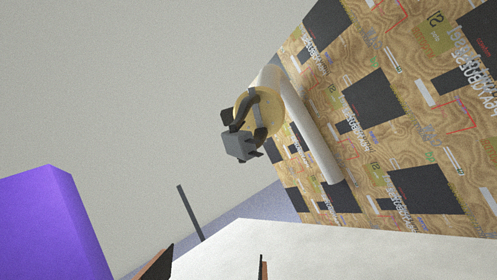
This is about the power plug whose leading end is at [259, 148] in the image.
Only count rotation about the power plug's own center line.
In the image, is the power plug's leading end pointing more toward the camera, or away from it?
toward
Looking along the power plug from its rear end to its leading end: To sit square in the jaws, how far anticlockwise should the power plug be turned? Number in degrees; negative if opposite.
0
